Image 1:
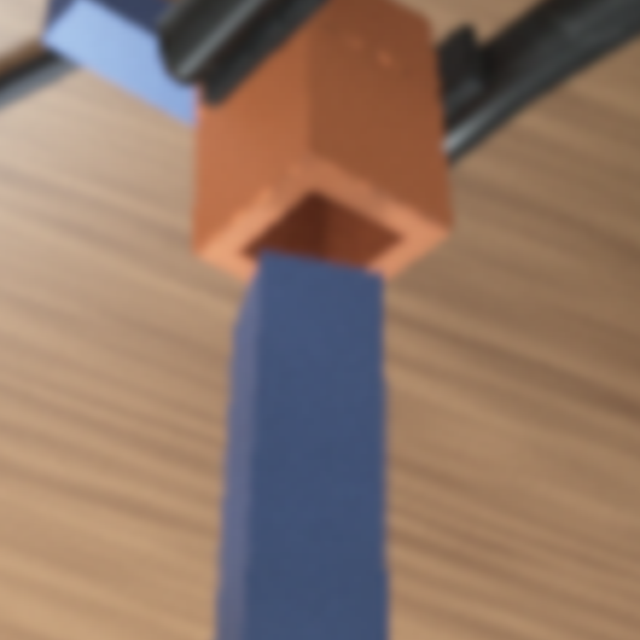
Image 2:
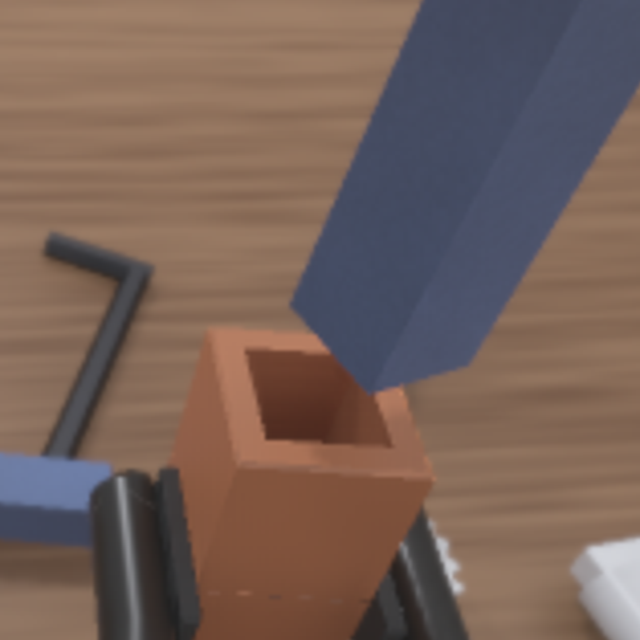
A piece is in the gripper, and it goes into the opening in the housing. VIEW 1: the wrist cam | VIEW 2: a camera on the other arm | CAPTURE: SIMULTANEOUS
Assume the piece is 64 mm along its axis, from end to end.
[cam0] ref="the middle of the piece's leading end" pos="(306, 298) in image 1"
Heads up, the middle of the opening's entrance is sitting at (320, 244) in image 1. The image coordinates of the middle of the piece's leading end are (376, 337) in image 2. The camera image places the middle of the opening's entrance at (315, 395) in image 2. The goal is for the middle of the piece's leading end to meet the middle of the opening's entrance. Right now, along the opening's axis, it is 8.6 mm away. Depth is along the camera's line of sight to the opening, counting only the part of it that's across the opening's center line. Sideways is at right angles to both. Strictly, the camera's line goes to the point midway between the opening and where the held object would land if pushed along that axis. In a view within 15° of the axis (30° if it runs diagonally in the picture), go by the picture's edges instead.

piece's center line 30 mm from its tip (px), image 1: (299, 577)
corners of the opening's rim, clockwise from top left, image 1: (235, 252), (313, 187), (408, 236), (326, 297)
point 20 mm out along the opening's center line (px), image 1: (327, 415)
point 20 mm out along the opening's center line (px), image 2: (382, 226)
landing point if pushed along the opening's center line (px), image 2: (347, 404)
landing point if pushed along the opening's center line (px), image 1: (303, 228)
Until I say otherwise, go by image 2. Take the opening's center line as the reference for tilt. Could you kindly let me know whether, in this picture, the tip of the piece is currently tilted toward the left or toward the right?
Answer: The tip is tilted toward the left.
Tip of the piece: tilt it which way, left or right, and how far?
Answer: 3° to the right
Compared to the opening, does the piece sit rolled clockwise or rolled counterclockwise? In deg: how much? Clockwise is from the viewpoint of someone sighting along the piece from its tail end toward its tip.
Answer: counterclockwise, 25°
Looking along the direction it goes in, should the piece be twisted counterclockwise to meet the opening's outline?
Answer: No.
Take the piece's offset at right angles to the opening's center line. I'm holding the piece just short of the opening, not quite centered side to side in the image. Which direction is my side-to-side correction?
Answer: Leftward.
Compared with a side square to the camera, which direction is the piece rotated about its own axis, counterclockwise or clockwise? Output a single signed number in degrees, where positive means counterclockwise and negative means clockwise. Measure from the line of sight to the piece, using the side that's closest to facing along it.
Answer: -33
